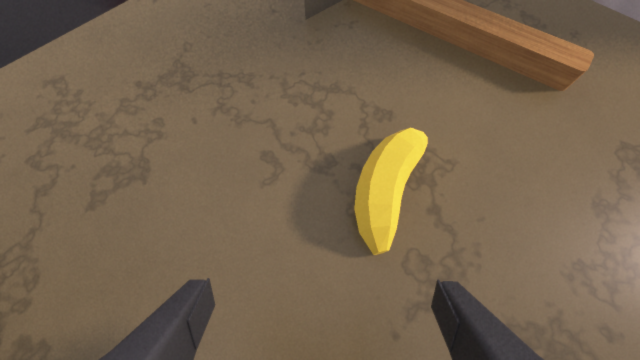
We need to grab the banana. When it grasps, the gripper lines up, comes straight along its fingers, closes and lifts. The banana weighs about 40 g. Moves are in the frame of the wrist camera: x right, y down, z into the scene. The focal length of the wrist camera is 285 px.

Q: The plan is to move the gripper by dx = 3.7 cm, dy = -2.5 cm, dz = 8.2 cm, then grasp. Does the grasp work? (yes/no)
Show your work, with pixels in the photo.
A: Open fingertips: [318, 204] and [441, 204]
Their height above the table: 1.2 cm
Way in: clear.
The fingers overlap it by 1.9 cm from their tips.
Width at the pads: 2.9 cm
Once gripped, the pads press on it about 10° from head-on.
Weight: about 40 g
Center of mass: [388, 178]
The pads can hold that.
Answer: yes

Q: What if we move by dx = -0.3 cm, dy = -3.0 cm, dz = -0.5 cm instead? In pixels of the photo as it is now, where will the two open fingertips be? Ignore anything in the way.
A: [198, 209] and [430, 210]

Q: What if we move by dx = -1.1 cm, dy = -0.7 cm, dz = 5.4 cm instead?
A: [230, 239] and [374, 240]

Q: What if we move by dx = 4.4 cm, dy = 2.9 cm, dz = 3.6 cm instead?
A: [331, 321] and [494, 322]

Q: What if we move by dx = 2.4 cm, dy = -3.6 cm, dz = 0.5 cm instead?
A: [282, 190] and [493, 191]

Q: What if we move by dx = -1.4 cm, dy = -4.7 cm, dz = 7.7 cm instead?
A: [236, 168] and [361, 169]

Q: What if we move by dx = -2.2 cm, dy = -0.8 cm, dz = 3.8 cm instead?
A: [196, 245] and [356, 246]

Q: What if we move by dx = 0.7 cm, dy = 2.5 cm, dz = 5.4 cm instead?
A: [263, 299] and [407, 300]
